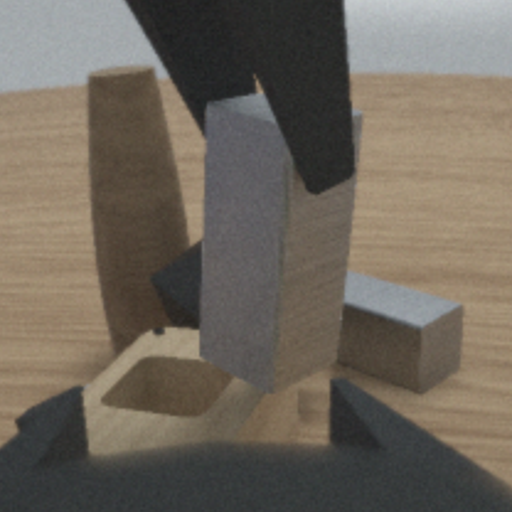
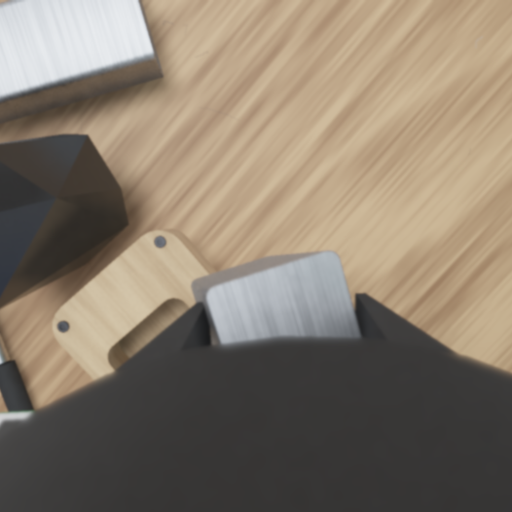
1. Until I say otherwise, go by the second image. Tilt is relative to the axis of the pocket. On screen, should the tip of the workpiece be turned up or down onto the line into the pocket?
up
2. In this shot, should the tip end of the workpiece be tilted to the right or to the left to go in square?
It should be tilted to the right.
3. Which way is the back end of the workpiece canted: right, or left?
It's canted right.
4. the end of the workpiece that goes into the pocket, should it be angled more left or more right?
right
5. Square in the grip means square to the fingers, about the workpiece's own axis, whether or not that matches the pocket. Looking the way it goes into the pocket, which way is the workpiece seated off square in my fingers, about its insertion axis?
Counterclockwise
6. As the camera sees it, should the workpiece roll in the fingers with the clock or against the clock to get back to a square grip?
with the clock
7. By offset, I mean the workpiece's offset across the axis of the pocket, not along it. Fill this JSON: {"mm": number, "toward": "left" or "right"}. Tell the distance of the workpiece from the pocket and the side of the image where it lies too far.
{"mm": 26.4, "toward": "right"}
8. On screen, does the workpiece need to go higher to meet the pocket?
No
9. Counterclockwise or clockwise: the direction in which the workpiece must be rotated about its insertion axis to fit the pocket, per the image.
counterclockwise
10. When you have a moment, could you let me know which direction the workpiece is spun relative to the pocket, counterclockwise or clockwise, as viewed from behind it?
Clockwise
